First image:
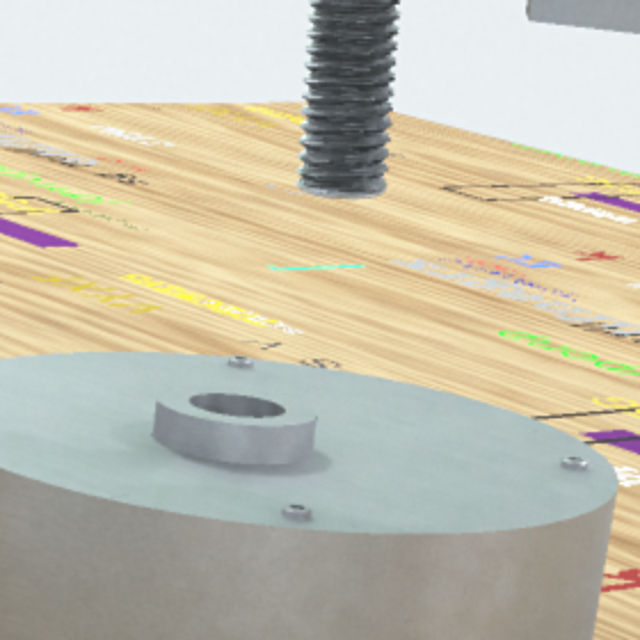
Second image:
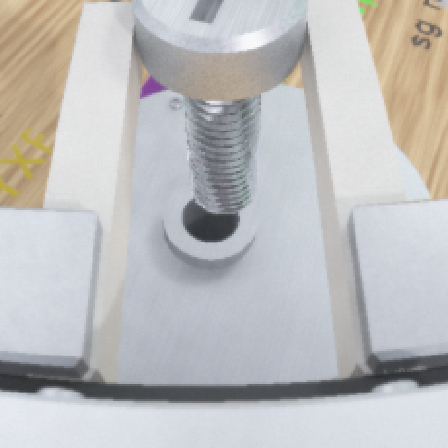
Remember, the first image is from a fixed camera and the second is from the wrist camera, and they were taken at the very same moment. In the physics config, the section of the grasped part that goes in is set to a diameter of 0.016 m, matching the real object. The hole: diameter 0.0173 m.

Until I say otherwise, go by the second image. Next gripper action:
Swing the grasped part's upper end 4° right, pivoting on its tip. Shift the grasped part 2.8 mm left and 13.6 mm away from the camera. Then guide it straight in.
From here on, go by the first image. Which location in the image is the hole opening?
(237, 405)
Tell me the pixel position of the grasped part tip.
(341, 190)
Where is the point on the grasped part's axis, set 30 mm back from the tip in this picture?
(354, 10)
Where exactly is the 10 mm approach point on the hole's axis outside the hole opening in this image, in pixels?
(243, 349)
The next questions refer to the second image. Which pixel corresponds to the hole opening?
(210, 217)
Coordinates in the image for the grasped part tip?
(224, 188)
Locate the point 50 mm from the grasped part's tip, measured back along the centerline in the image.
(220, 37)
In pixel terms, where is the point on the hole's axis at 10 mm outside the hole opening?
(212, 201)
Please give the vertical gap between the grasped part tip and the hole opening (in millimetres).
40.0 mm
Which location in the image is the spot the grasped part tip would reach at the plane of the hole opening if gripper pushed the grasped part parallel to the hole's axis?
(215, 258)
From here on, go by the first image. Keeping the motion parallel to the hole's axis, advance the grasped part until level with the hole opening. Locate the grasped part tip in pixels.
(311, 419)
